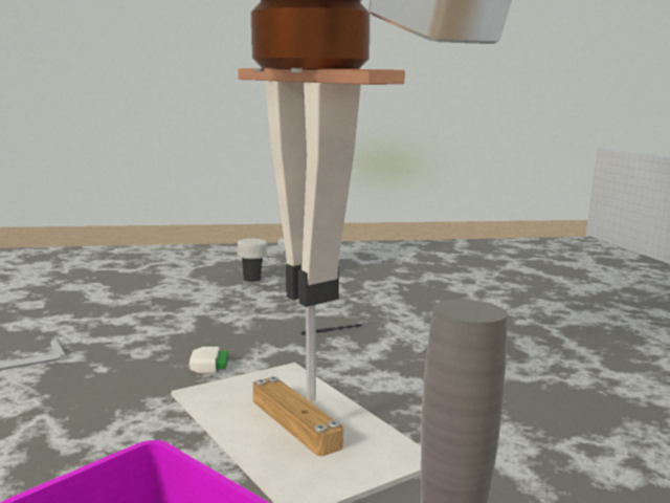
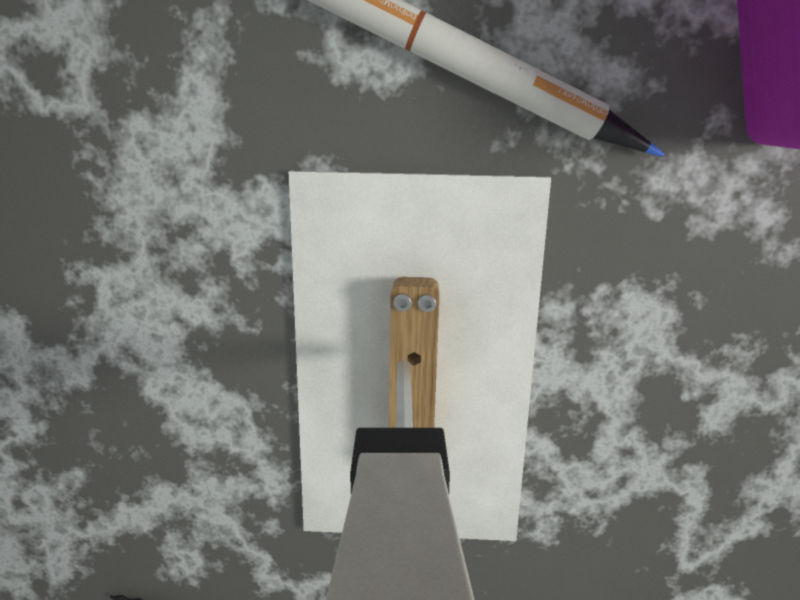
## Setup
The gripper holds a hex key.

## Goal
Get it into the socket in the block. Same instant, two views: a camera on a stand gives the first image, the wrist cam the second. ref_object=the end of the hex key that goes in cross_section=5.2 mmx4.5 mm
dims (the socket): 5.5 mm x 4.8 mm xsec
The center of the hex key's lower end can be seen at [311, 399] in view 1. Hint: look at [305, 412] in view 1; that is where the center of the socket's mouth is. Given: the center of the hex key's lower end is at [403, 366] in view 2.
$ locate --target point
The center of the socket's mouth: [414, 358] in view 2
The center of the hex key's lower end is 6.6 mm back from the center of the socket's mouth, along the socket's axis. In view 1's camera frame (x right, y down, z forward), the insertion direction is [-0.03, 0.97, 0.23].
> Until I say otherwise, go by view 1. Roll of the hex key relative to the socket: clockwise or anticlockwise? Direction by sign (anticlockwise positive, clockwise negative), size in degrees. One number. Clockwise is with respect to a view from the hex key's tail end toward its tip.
1
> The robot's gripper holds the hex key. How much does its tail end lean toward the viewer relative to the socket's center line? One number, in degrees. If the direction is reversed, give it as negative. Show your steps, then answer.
If it were straight, the hex key would be seen about 64° from end-on
It's seen about 61° from end-on
Its tail end leans 64 - 61 = 3° toward the viewer, so its tip points away from the viewer
Final answer: 3
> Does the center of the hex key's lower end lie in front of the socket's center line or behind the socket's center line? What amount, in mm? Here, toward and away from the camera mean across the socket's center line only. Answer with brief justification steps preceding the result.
View 1: tip at [311, 399], socket at [305, 412]
View 2: tip at [403, 366], socket at [414, 358]
Let g be the gap along the axis, d the offset away from view 1's camera, and s the offset to the right in view 1
s ≈ 3.0 mm
In view 1 it looks 6.7 mm out along the axis: 0.89 g + 0.46 d = 6.7
In view 2 it looks 2.7 mm out along the axis: 0.41 g + 0.78 d - 0.47 s = 2.7
Solving: g = 6.6 mm, d = 1.8 mm
Final answer: Behind, 1.8 mm
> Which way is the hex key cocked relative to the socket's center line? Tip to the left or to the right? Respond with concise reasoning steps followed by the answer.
Tip at [311, 399]
50 mm back along its center line: [310, 314]
If it were straight, that would be at [313, 312]
The difference has a component of 2.8 px to the left
At about 1.89 px/mm, that's 2.8 / 1.89 = 1.5 mm
Its tail end leans asin(1.5 / 50) = 2° that way, so its tip points to the right
Final answer: Right
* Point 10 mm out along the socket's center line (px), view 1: [306, 395]
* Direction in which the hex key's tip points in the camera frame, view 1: [-0.01, 0.96, 0.28]
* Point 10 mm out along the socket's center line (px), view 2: [413, 371]
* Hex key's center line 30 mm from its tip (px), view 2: [404, 407]
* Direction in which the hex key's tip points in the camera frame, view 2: [0.00, -0.30, 0.95]
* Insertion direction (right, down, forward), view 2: [0.05, -0.32, 0.95]
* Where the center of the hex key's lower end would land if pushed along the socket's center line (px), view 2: [404, 358]
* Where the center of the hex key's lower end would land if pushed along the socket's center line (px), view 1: [311, 410]
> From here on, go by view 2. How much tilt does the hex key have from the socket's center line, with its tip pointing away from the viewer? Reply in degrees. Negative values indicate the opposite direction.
1
